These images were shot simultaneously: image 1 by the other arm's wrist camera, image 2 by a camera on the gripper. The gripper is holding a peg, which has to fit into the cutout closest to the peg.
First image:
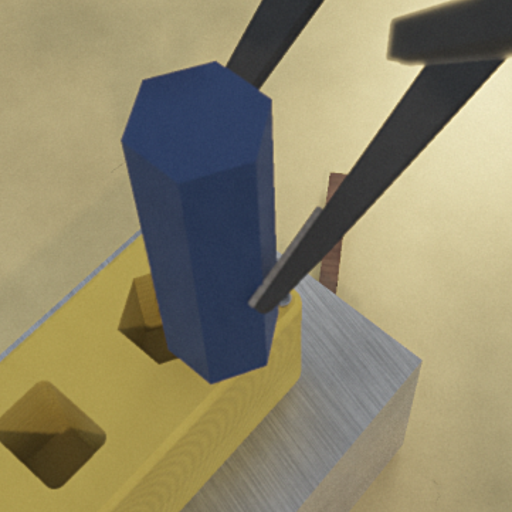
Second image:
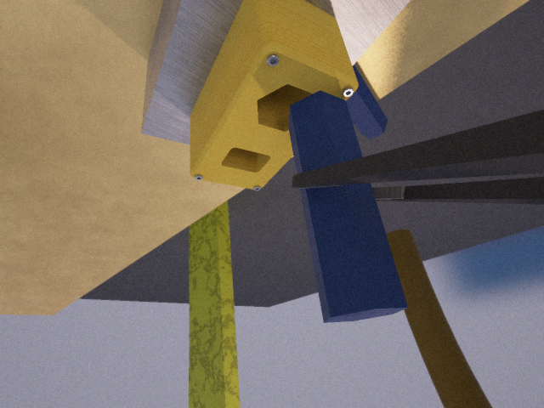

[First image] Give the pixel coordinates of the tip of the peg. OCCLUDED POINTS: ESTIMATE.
[224, 331]
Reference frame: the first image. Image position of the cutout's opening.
[174, 311]
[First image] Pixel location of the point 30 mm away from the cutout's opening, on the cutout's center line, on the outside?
[163, 258]
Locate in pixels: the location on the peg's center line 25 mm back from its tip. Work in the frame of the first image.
[218, 289]
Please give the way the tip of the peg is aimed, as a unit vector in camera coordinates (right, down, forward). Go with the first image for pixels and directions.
[-0.05, 0.60, 0.80]
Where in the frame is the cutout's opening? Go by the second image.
[286, 110]
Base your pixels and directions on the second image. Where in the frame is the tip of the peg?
[315, 114]
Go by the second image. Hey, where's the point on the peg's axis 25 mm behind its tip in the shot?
[325, 154]
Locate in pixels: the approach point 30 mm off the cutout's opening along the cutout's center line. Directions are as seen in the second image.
[295, 159]
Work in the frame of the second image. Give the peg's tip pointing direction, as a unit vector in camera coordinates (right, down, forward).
[-0.12, -0.88, 0.45]
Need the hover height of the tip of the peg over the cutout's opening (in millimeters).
1.1
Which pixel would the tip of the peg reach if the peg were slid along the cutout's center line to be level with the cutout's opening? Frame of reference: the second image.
[315, 112]
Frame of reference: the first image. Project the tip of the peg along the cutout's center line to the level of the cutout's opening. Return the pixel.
[224, 333]
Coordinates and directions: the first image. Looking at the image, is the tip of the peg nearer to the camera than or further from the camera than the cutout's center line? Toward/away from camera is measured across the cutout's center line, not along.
nearer
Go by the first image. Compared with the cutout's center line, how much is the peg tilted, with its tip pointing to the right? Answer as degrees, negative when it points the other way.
0
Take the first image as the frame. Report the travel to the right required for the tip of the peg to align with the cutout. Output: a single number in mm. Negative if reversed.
-12.8
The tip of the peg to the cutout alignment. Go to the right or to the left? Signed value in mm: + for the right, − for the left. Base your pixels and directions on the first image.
-12.8
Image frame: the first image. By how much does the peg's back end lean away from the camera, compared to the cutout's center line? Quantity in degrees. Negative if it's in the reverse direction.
0
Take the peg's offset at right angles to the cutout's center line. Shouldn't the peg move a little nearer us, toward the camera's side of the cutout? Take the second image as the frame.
Yes
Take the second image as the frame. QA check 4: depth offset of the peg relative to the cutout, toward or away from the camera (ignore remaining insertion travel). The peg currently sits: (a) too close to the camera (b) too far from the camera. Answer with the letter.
b
